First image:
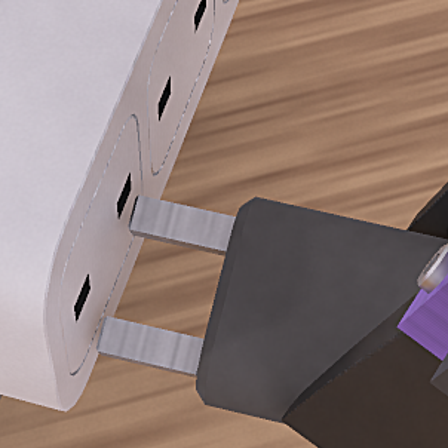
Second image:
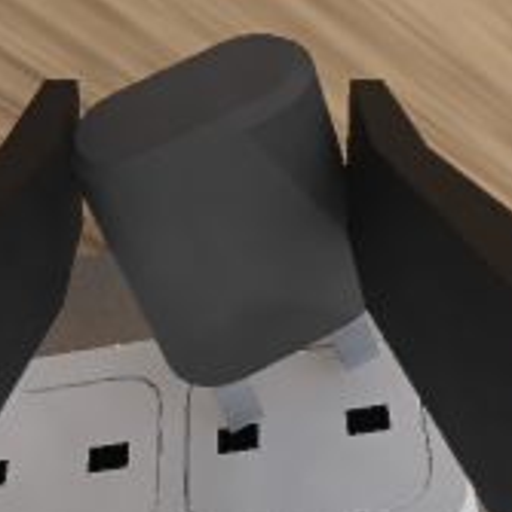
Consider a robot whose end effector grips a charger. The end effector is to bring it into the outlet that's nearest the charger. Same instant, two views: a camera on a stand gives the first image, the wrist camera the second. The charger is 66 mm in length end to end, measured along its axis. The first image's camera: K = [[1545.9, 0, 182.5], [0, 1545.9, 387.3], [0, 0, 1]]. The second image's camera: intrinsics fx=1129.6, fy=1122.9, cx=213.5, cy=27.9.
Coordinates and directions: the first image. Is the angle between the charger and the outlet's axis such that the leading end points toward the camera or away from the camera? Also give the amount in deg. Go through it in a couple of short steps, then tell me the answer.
If it were straight, the charger would be seen about 77° from end-on
It's seen about 80° from end-on
Its tail end leans 80 - 77 = 3° away from the camera, so its leading end points toward the camera
Answer: toward, 3 degrees
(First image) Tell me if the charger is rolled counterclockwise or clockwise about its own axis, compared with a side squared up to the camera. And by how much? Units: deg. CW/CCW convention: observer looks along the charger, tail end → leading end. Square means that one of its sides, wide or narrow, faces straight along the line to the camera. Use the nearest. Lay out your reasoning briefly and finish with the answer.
Across its leading end, its midline runs from [96, 352] to [137, 197]
Square to the camera, that would run from [98, 353] to [135, 194]
So it's rolled about 11° clockwise
Answer: clockwise, 11 degrees
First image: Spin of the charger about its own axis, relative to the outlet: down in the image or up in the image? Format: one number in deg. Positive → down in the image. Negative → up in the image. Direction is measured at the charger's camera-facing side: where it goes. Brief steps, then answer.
Across its leading end, its midline runs from [96, 352] to [137, 197]
Matched to the outlet, that would run from [93, 341] to [138, 210]
So it's rolled about 21° down in the image
Answer: +21
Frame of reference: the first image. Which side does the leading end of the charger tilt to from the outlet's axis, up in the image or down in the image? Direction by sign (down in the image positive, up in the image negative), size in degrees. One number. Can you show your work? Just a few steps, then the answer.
Leading end at [116, 274]
30 mm back along its center line: [285, 313]
If it were straight, that would be at [283, 316]
The difference has a component of 3.1 px up in the image
At about 5.86 px/mm, that's 3.1 / 5.86 = 0.5 mm
Its tail end leans asin(0.5 / 30) = 1° that way, so its leading end points down in the image
Answer: +1
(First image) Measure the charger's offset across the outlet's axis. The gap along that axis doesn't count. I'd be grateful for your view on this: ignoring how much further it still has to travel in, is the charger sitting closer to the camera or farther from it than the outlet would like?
farther
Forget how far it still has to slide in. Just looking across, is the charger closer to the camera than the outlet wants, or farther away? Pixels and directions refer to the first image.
farther away
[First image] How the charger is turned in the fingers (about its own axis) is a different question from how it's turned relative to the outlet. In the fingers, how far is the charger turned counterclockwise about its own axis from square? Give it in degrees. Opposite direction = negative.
+21
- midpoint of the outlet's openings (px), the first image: [103, 246]
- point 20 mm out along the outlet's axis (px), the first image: [215, 273]
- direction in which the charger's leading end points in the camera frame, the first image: [-0.97, -0.23, 0.11]
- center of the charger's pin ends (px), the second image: [302, 387]
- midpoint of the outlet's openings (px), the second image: [302, 429]
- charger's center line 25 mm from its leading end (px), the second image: [263, 290]
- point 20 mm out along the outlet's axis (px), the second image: [277, 357]
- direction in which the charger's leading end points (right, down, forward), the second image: [0.29, 0.79, 0.54]
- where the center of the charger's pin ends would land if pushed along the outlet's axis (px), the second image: [304, 395]
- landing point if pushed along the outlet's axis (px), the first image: [104, 271]
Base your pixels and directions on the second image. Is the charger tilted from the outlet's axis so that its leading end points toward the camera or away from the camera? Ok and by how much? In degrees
toward, 3 degrees
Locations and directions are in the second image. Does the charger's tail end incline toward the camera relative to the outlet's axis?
no
